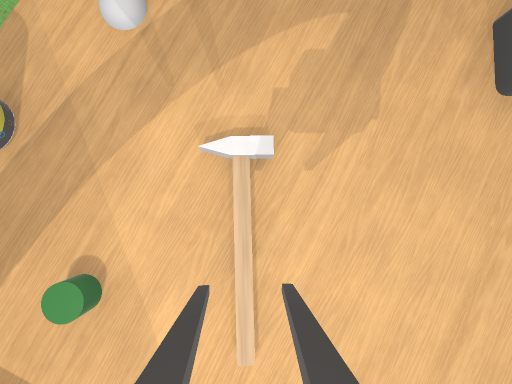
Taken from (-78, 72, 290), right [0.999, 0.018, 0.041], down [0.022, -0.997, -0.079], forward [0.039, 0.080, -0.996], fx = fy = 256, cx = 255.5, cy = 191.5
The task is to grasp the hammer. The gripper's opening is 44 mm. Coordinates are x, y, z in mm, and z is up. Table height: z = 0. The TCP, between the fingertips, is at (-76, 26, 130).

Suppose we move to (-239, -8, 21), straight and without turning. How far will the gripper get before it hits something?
About 179 mm

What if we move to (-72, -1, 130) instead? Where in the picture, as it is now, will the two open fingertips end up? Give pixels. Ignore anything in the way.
(216, 335) and (289, 332)

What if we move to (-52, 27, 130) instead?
(249, 286) and (320, 284)
